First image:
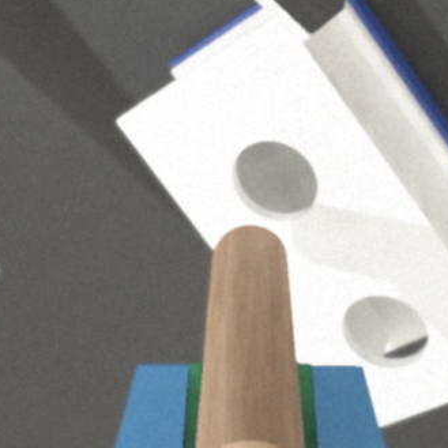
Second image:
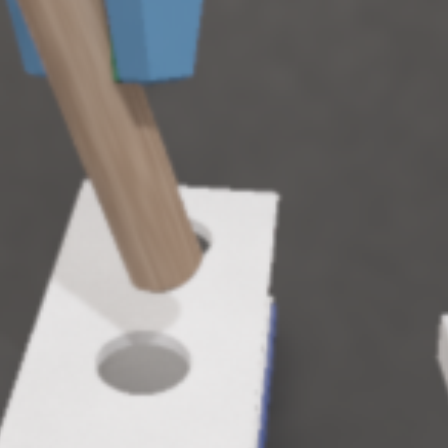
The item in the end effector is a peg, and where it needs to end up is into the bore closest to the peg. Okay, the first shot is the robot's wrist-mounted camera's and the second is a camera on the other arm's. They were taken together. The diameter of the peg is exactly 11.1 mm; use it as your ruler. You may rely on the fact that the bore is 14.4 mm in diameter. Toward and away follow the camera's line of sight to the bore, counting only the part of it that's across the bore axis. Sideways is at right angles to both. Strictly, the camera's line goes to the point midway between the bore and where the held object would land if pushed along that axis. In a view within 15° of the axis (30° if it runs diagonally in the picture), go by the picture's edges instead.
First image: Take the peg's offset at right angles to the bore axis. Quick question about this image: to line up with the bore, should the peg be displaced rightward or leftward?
It should be displaced leftward.

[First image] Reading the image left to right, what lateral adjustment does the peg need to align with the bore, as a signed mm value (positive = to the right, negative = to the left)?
-2.8 mm

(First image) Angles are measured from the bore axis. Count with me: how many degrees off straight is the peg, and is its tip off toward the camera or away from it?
15 degrees, away from the camera.

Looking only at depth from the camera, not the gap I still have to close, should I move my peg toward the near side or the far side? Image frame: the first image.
Toward the near side.

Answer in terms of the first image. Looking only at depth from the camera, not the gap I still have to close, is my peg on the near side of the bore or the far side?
It's on the far side.

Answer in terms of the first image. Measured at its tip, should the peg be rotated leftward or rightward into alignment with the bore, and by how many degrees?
Rightward, 13°
